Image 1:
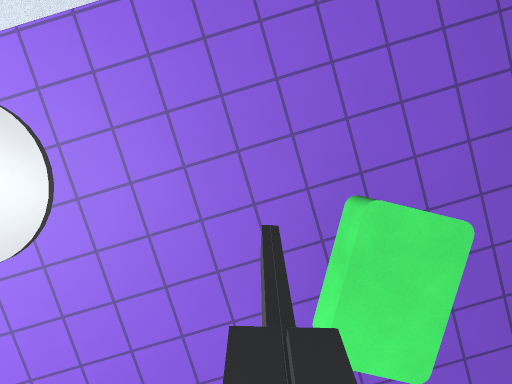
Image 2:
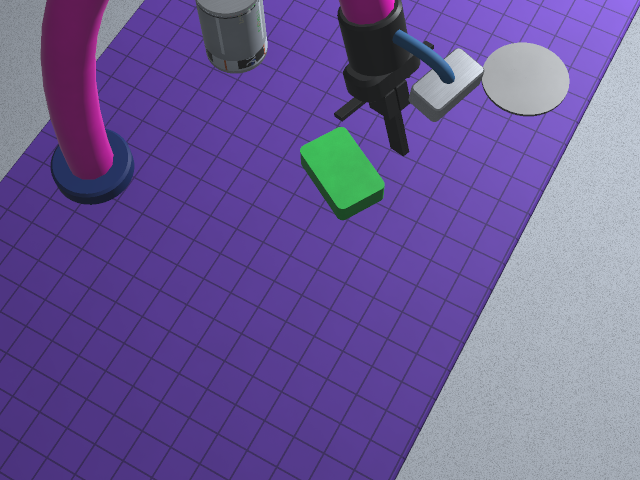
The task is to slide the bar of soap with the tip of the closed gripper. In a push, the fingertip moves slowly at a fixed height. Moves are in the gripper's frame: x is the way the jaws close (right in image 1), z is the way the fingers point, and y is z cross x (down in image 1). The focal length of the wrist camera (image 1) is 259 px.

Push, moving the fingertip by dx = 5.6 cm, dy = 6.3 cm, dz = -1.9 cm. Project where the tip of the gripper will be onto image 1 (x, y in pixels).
(360, 353)

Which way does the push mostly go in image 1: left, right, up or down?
down

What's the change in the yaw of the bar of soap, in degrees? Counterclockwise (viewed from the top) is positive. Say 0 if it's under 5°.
30

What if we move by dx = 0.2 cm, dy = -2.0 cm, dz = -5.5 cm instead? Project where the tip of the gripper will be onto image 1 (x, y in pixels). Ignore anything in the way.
(286, 276)
